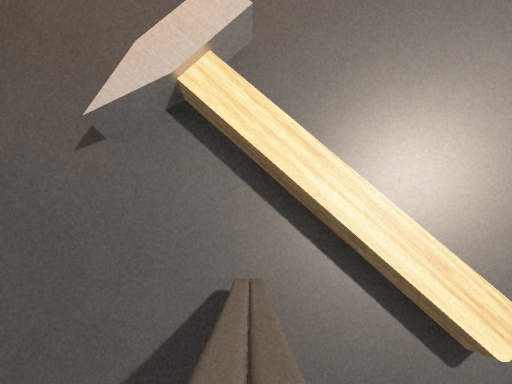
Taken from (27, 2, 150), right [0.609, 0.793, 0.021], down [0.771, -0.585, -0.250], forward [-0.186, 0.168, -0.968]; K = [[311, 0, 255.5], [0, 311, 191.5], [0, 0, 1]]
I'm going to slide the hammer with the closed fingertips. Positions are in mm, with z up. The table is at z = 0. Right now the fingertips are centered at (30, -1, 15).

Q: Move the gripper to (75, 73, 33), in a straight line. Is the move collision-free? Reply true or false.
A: true

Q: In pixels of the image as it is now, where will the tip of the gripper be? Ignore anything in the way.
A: (478, 259)

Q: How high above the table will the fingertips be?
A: 33 mm

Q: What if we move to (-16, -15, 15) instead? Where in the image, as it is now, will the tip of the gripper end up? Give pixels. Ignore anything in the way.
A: (161, 216)

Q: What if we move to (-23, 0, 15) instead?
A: (180, 184)

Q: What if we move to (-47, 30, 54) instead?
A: (190, 54)
